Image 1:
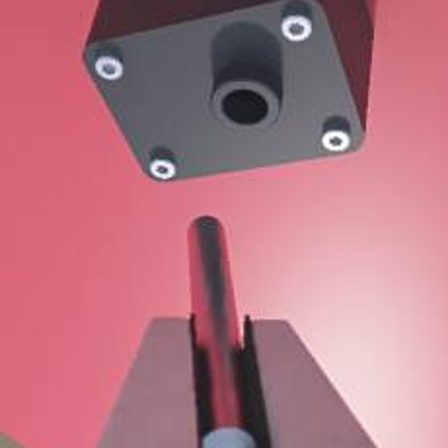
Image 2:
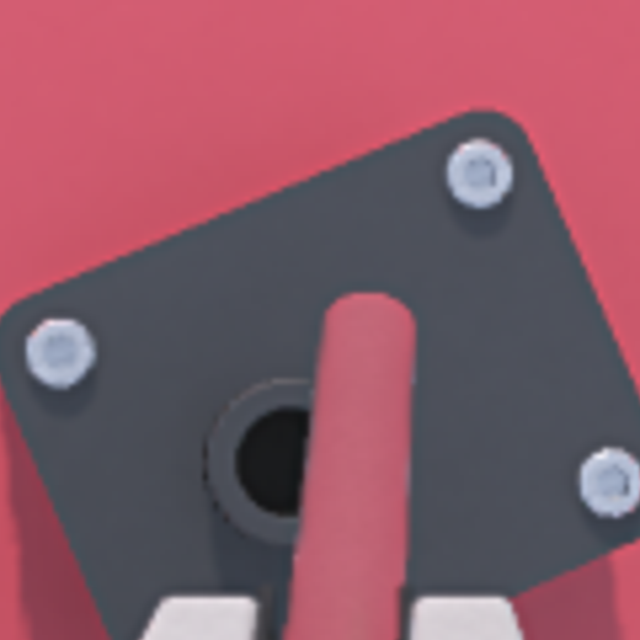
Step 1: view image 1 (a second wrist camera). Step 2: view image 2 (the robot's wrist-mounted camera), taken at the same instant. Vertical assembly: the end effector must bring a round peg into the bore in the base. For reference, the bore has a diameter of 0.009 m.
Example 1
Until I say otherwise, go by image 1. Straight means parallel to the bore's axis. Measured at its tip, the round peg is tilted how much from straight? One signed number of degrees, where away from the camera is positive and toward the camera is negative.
+29°
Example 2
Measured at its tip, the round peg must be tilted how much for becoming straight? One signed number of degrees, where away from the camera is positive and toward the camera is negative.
-29°
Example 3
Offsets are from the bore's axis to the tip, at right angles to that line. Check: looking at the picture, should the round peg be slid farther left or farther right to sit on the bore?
Farther right
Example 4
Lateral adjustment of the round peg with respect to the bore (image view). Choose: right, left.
Right
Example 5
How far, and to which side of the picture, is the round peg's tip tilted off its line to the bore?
6° to the left
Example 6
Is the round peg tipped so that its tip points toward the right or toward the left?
Its tip points toward the left.
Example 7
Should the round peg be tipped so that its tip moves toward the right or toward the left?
Its tip should move toward the right.
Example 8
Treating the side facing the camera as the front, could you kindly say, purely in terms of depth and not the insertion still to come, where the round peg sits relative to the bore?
Behind it
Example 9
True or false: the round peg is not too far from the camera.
False
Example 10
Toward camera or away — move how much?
9.8 mm toward the camera.
